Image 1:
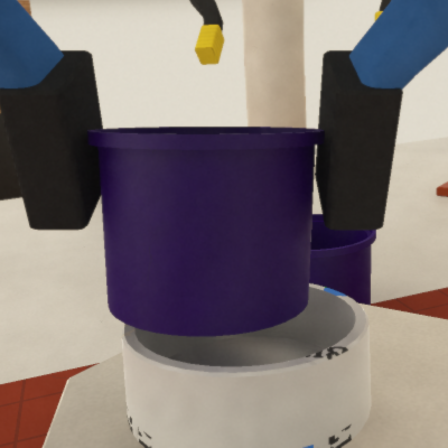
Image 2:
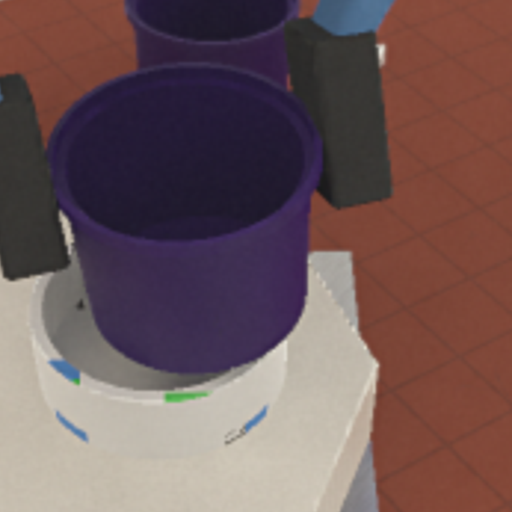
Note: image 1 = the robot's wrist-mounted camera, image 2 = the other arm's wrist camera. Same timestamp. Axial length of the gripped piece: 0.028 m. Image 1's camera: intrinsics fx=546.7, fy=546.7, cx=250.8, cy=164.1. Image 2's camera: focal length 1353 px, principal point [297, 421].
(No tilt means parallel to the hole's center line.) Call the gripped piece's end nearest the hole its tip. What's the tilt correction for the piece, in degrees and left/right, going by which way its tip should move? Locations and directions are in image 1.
2.7° right
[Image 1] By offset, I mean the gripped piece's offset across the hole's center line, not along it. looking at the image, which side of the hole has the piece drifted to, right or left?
left
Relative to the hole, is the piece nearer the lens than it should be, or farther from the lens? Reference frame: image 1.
Farther
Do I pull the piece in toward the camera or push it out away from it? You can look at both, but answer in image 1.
Pull it in toward the camera, 2.4 mm.
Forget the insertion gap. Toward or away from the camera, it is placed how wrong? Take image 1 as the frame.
Too far away from the camera
